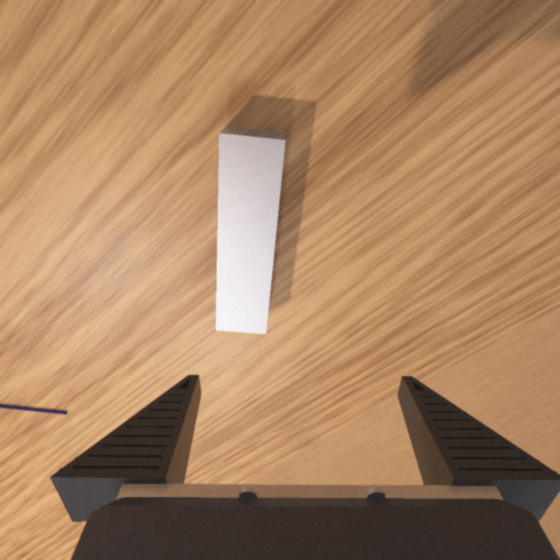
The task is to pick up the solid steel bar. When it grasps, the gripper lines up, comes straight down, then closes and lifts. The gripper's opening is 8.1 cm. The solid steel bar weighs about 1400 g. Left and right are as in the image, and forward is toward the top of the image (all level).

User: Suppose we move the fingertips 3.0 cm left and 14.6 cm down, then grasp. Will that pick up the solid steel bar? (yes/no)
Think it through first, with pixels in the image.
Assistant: Open fingertips: (196, 239) and (303, 240)
Their height above the table: 1.0 cm
Way in: clear.
The fingers overlap it by 2.0 cm from their tips.
Width at the pads: 4.1 cm
Once gripped, the pads press on it about 5° from head-on.
Weight: about 1400 g
Center of mass: (247, 239), 0.3 cm horizontally from the middle of where it's gripped
The pads can hold that.
Answer: yes

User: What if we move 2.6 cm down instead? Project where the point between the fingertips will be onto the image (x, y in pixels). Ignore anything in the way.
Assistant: (297, 343)

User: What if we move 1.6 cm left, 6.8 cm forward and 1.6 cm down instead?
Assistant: (258, 212)

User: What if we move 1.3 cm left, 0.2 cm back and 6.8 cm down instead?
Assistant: (271, 299)

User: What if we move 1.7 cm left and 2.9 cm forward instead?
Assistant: (255, 328)
